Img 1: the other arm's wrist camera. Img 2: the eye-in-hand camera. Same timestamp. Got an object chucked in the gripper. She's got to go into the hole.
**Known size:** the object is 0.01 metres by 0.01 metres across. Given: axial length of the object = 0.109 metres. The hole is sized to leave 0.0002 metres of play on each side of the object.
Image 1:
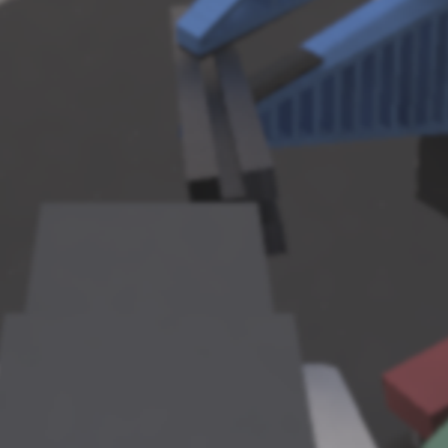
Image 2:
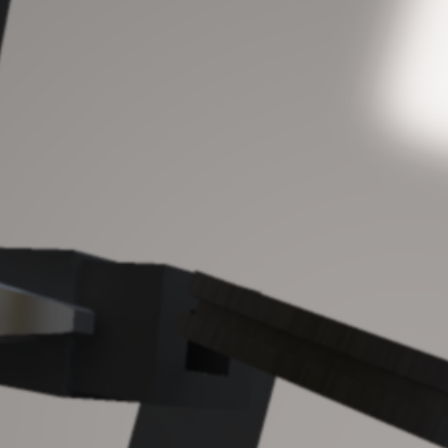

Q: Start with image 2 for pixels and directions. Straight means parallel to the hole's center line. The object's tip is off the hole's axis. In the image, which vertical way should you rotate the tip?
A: Down
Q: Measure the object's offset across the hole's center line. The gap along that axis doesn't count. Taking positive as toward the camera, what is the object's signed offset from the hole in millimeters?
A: +9.6 mm
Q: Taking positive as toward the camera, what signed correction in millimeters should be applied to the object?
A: -9.6 mm
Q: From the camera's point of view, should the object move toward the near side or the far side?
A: Toward the far side.
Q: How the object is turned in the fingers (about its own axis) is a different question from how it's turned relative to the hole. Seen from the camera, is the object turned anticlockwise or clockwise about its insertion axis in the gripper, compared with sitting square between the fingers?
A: Clockwise
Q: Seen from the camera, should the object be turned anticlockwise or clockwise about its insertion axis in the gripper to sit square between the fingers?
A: Anticlockwise
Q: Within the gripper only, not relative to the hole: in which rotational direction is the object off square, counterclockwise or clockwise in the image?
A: Clockwise
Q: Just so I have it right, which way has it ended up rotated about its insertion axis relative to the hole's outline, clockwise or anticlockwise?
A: Clockwise
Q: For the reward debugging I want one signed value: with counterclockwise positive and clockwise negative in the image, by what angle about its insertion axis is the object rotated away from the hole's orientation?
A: -9°
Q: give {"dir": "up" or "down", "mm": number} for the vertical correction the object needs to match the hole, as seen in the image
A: {"dir": "down", "mm": 5.2}
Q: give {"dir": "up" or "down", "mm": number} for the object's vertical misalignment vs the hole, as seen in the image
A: {"dir": "up", "mm": 5.2}
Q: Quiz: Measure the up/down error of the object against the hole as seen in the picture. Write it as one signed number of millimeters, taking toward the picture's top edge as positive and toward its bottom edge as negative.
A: +5.2 mm
